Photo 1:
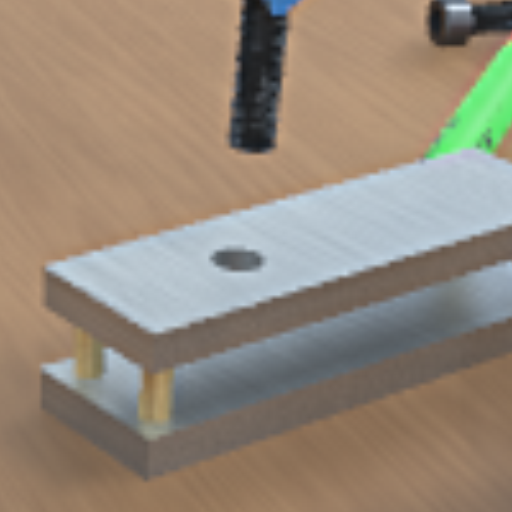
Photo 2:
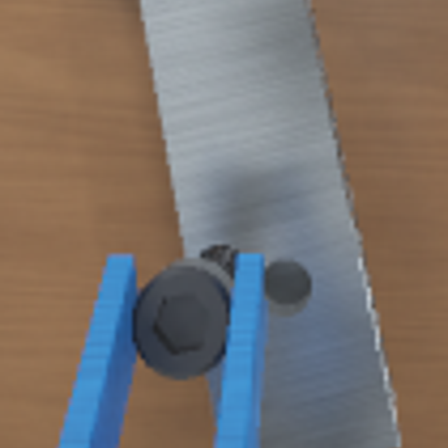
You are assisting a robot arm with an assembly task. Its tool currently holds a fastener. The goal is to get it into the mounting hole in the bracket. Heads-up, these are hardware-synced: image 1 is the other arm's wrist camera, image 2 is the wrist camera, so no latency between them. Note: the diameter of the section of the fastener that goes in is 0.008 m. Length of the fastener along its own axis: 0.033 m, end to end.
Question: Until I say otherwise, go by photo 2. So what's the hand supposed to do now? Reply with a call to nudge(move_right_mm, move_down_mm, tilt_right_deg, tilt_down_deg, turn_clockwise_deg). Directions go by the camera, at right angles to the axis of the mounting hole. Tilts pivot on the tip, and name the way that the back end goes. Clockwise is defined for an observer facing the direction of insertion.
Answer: nudge(8.7, 5.9, 2, 2, 0)
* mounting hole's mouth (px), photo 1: [237, 259]
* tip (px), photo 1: [251, 145]
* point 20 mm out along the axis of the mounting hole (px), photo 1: [246, 142]
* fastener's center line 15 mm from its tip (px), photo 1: [260, 56]
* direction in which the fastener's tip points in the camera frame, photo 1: [-0.04, 0.91, 0.40]
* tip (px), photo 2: [220, 271]
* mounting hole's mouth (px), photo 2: [284, 287]
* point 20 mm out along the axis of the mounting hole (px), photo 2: [277, 322]
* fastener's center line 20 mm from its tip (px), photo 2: [199, 300]
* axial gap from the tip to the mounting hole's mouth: 15 mm
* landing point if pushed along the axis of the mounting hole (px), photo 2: [231, 249]
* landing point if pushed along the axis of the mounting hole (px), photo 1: [244, 233]
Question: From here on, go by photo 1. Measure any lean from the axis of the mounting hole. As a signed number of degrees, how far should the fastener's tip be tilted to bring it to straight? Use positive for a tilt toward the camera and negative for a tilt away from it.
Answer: -3°
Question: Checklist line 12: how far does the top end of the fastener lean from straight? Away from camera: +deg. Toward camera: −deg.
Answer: 3°
